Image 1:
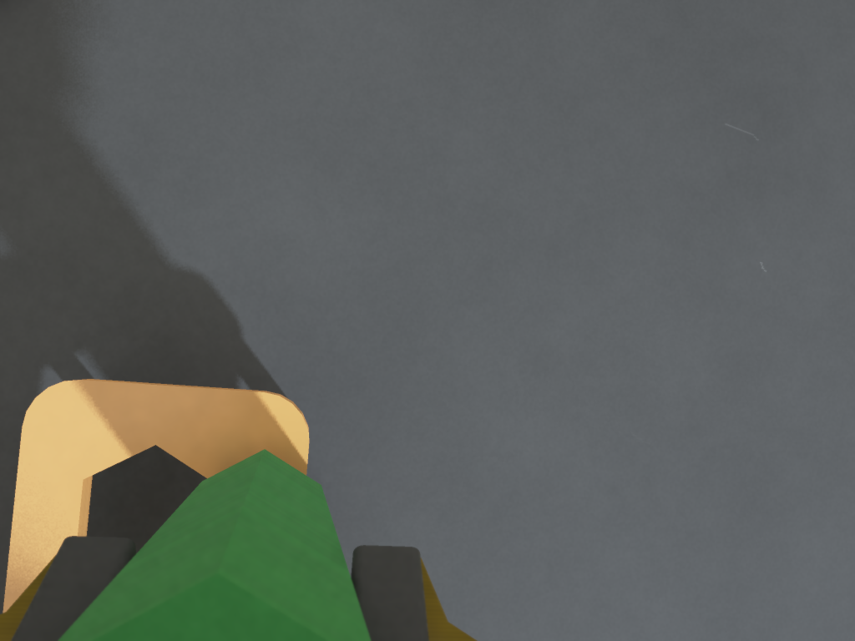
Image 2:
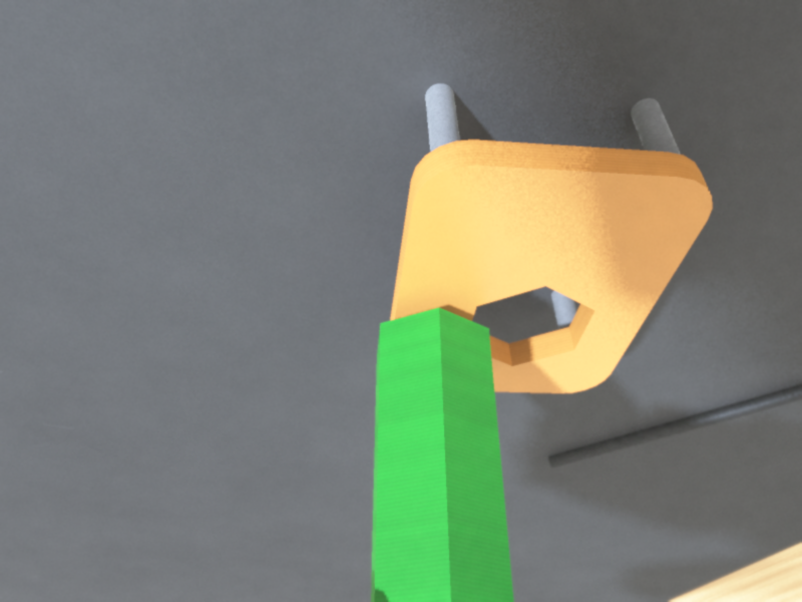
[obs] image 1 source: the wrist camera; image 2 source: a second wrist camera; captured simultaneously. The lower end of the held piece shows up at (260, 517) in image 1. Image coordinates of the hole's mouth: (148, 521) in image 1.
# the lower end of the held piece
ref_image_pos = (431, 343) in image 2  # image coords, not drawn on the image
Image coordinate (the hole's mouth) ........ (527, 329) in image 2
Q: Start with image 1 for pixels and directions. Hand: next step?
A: Shift the held piece 19.1 mm left. Then slide it straight in.
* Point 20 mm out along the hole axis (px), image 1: (120, 549)
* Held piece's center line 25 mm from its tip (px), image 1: (253, 546)
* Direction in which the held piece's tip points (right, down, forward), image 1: [-0.17, 0.08, 0.98]
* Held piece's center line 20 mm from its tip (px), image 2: (434, 438)
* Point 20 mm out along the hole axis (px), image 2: (544, 419)
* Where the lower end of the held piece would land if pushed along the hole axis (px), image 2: (430, 332)
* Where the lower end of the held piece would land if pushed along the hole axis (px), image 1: (261, 514)
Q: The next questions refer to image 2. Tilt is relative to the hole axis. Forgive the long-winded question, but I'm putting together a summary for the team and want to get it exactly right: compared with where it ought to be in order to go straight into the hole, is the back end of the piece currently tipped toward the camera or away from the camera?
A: Away
